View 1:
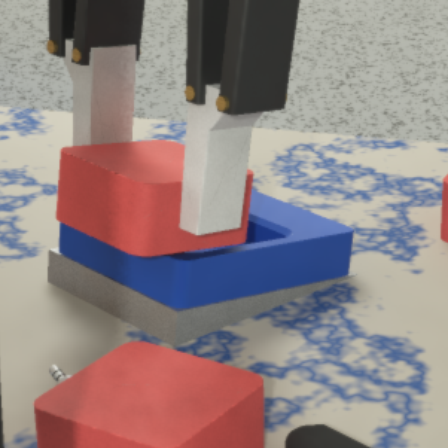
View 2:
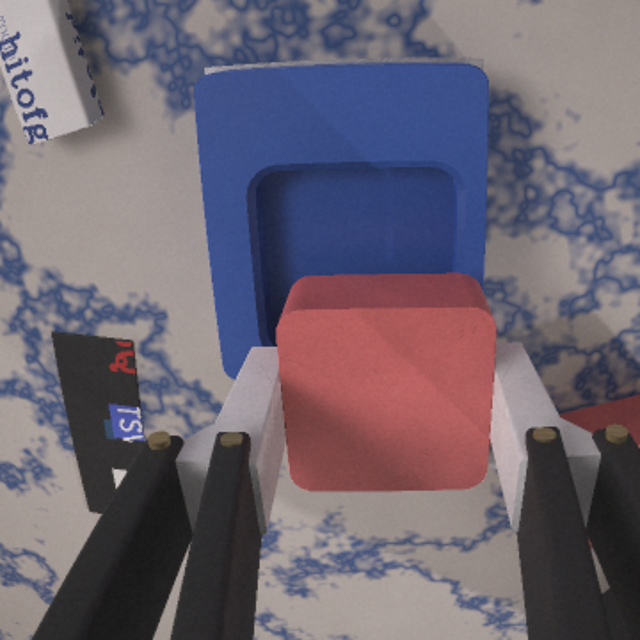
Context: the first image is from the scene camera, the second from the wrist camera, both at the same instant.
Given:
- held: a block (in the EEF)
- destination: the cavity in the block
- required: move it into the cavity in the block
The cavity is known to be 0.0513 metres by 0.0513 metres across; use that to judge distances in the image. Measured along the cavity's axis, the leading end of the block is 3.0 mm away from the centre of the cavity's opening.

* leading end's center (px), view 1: [150, 229]
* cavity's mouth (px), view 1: [195, 223]
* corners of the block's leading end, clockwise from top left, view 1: [48, 216], [161, 204], [253, 242], [138, 258]
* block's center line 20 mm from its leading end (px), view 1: [156, 173]
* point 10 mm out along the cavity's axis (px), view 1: [197, 196]
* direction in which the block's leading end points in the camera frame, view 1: [-0.12, 0.93, 0.34]
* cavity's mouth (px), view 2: [357, 267]
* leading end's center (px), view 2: [386, 362]
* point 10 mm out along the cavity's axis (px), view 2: [356, 280]
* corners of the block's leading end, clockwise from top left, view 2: [287, 275], [482, 272], [474, 438], [301, 441]
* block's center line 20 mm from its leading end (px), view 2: [387, 398]
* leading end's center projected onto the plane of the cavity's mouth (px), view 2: [386, 357]
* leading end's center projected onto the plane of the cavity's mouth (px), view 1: [150, 237]
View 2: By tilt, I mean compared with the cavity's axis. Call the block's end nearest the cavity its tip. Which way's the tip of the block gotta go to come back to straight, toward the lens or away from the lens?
Toward
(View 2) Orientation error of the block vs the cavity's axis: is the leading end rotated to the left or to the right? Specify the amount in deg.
0.0 deg
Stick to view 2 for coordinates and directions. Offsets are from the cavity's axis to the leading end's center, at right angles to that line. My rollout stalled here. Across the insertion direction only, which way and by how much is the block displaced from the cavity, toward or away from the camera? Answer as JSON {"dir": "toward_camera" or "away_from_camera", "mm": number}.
{"dir": "away_from_camera", "mm": 25.9}
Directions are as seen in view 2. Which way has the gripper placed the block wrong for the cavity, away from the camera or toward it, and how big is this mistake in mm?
Away from the camera, 25.9 mm.
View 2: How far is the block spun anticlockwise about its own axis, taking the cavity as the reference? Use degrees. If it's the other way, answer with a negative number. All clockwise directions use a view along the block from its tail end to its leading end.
0.0
